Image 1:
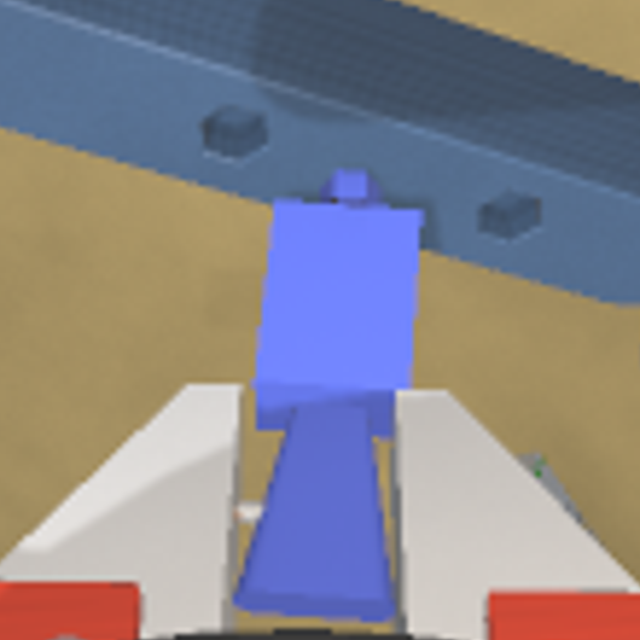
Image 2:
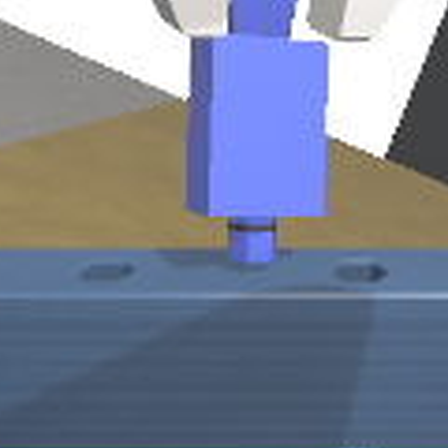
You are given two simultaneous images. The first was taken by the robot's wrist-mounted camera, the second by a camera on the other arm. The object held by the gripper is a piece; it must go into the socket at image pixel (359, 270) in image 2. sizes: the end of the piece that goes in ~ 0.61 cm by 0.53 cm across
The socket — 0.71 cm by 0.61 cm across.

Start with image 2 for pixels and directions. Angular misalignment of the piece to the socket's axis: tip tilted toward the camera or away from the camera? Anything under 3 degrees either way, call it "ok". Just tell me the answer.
Toward

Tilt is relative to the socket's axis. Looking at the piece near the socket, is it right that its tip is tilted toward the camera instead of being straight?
Yes

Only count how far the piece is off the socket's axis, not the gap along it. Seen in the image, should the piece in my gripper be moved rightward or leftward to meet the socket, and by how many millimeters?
Rightward, 12.8 mm

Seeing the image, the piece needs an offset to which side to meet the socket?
The right

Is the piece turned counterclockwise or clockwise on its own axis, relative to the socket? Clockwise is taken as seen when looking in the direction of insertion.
Counterclockwise

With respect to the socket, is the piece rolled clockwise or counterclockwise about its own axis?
Counterclockwise

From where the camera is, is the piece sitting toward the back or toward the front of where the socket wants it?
back

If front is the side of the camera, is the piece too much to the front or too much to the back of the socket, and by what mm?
Too much to the back, 1.2 mm.
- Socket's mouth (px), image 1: [234, 135]
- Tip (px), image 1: [351, 186]
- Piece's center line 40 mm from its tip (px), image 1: [318, 552]
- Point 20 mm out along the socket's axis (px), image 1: [240, 281]
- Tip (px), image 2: [251, 259]
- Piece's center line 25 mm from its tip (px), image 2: [259, 46]
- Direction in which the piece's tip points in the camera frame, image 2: [-0.04, 0.99, 0.15]
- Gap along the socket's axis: 0.8 mm
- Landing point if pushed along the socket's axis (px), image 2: [251, 266]
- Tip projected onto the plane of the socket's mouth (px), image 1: [350, 181]

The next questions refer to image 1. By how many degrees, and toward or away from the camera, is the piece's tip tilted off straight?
11 degrees, toward the camera.

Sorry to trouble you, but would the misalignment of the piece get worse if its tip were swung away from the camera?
No
